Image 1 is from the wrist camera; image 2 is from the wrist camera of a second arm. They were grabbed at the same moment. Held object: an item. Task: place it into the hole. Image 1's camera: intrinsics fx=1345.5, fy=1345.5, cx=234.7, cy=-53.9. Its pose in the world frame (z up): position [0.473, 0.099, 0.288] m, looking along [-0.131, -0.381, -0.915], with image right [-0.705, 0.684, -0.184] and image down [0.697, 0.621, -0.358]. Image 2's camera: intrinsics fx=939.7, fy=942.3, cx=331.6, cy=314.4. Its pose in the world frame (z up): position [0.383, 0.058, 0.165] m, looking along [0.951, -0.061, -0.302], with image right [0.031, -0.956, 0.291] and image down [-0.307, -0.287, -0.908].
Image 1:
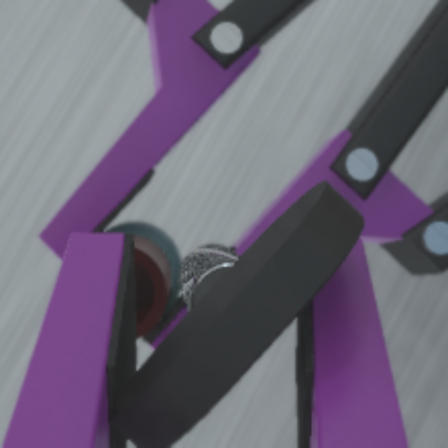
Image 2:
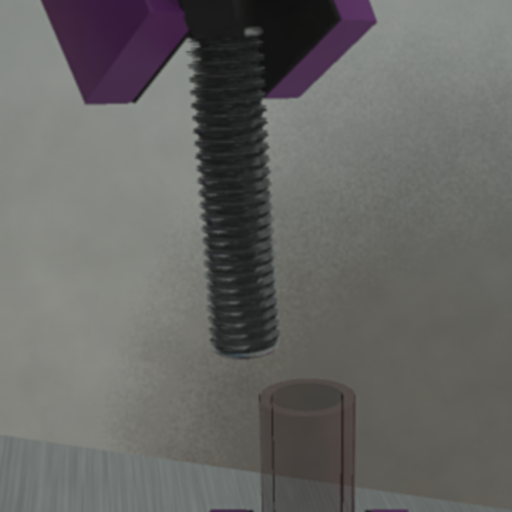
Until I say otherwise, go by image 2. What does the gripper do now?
Tilt the item's rear end 2.1 degrees right, pivoting on its leading end. Shift the item 7.1 mm right and 9.6 mm farther from the camera. Then slide it straight in.
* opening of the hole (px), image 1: (118, 294)
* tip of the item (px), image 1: (211, 276)
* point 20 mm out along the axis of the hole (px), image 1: (107, 310)
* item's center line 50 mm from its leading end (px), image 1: (244, 324)
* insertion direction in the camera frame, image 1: [-0.02, 0.16, 0.99]
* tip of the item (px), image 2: (245, 347)
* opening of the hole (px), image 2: (307, 396)
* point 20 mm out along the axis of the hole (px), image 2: (305, 239)
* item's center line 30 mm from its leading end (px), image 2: (226, 69)
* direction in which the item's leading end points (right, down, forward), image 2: [0.03, 0.94, 0.34]
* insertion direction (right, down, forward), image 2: [0.00, 0.95, 0.31]
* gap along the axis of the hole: 10.2 mm
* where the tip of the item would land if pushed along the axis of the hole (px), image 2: (248, 430)
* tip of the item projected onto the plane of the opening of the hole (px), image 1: (211, 270)
